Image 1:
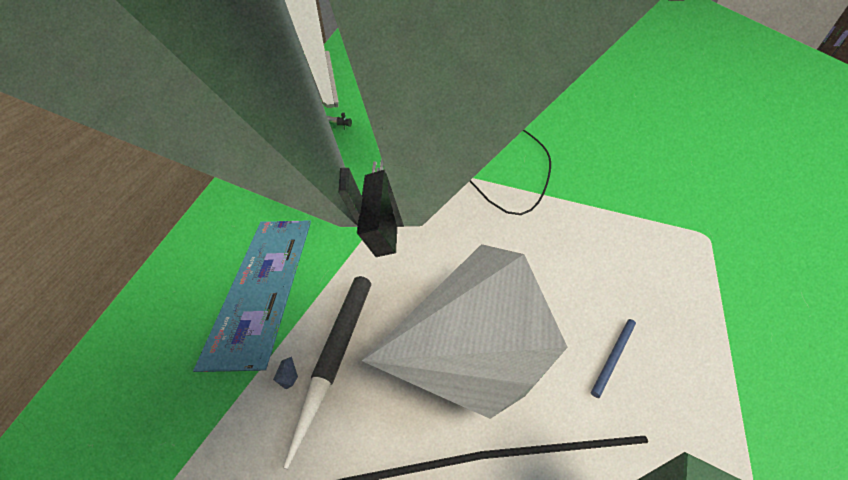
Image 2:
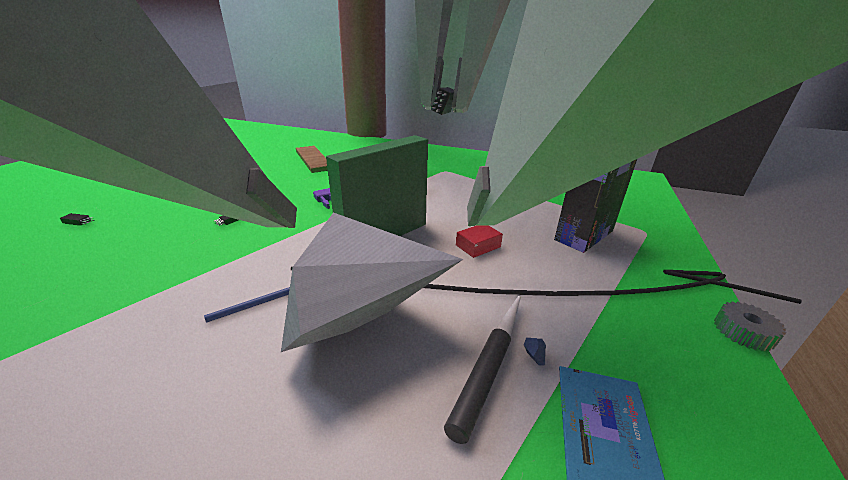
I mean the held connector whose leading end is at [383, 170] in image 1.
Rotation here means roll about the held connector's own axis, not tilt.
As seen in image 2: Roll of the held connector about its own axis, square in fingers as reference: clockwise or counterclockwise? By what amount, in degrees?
clockwise, 18.7 degrees

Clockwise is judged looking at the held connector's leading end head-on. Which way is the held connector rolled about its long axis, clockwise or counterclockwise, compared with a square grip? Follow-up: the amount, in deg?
clockwise, 18.7 degrees
